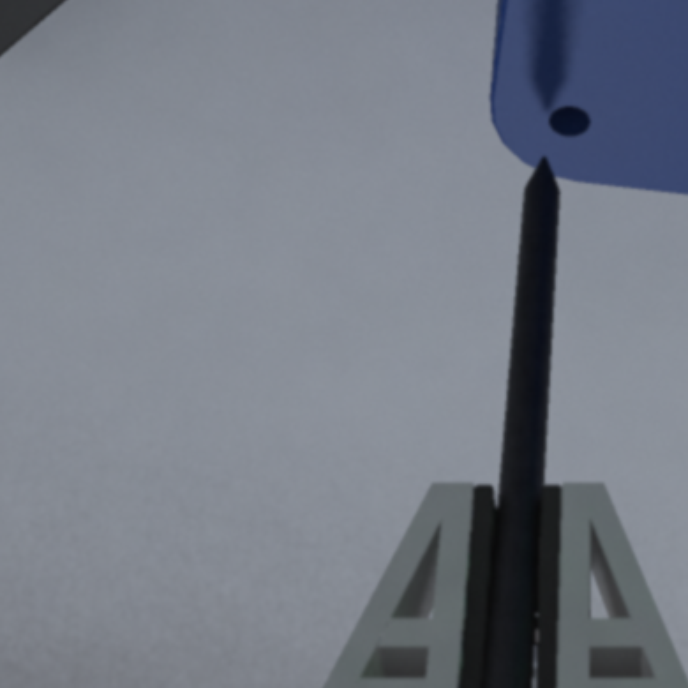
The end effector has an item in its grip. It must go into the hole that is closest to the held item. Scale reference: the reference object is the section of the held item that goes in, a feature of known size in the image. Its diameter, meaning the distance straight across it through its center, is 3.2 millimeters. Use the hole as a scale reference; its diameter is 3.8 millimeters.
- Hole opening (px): (569, 121)
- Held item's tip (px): (544, 158)
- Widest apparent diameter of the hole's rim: 42 px
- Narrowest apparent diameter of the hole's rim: 31 px
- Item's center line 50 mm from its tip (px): (510, 640)
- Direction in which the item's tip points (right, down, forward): [0.01, -0.68, 0.73]
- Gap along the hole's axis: 3.5 mm
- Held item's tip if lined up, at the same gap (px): (569, 148)
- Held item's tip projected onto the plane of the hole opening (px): (545, 131)
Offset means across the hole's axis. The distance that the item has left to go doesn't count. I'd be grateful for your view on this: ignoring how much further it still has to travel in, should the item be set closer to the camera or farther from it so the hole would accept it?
closer
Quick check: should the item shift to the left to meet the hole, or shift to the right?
It should shift to the right.
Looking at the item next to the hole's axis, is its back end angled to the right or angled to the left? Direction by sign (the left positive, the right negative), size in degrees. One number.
+1.0
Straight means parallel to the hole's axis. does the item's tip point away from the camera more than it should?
yes
